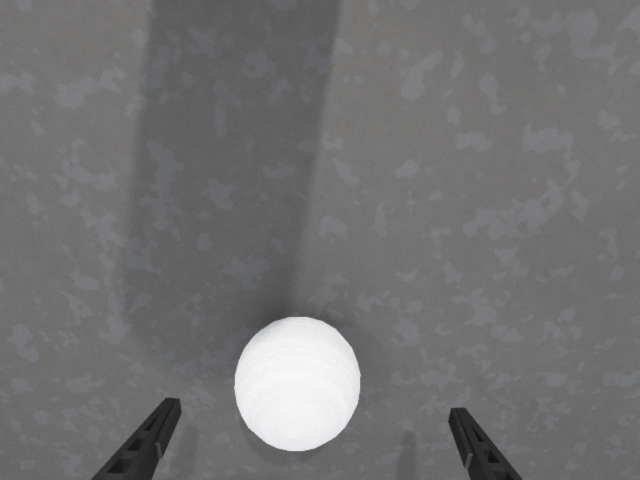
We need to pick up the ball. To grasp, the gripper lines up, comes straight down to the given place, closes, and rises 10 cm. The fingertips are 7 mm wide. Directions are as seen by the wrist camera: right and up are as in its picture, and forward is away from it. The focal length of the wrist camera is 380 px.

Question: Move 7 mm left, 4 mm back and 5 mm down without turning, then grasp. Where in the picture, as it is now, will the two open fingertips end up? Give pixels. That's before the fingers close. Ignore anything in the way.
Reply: (158, 423) and (433, 433)

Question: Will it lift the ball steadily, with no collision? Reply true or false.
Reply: false
